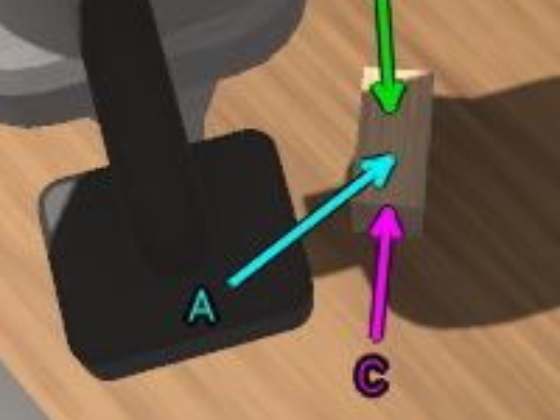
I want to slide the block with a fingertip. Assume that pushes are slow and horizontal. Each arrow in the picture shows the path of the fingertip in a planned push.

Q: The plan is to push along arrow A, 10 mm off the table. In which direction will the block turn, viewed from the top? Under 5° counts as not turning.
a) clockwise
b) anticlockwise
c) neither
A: b
